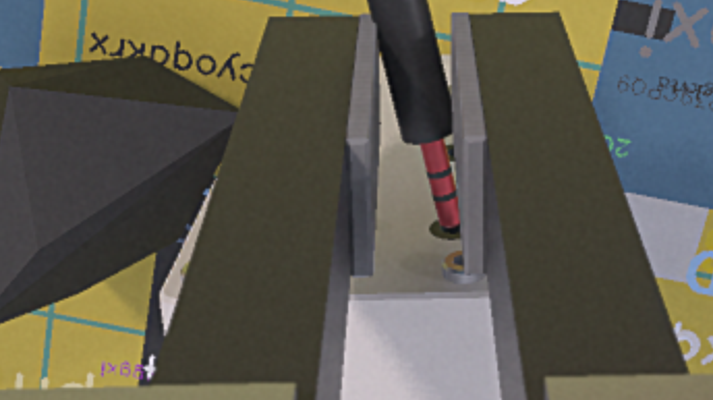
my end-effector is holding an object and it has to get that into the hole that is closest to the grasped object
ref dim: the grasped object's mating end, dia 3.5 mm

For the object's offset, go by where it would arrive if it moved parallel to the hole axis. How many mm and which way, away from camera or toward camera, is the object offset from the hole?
3.8 mm toward the camera.

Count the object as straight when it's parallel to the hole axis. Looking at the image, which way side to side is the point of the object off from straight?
Right

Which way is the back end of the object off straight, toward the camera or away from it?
Away from the camera, by 3°.
